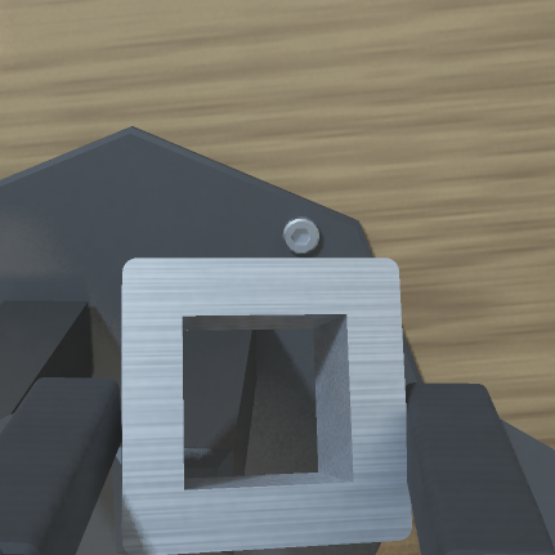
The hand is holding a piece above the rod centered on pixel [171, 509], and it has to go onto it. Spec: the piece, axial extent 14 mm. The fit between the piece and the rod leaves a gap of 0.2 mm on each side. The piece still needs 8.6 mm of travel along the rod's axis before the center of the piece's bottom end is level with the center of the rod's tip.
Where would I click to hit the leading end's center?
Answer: (245, 401)
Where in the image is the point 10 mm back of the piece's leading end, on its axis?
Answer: (260, 400)
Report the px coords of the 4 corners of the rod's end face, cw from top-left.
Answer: (122, 466), (217, 468), (219, 551), (126, 549)
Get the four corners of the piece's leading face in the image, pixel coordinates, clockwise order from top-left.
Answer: (121, 281), (358, 280), (368, 521), (121, 535)
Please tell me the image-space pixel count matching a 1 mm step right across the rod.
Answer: 8.7
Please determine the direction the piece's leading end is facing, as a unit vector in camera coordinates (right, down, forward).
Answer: [-0.19, 0.18, 0.97]
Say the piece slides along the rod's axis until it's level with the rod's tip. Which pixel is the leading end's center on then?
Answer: (250, 367)
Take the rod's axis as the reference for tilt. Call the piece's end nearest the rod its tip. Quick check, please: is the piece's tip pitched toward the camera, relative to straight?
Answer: No
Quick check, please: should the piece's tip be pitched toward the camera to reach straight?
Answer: Yes
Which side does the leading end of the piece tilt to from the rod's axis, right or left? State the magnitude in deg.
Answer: left, 6°
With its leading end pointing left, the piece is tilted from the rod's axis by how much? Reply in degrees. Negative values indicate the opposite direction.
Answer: +6
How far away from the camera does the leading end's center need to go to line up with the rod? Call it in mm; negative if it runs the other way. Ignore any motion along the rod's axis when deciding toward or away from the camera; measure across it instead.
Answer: +19.3
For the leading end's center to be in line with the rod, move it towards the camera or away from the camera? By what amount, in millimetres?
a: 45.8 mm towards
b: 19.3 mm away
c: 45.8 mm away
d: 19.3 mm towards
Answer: b
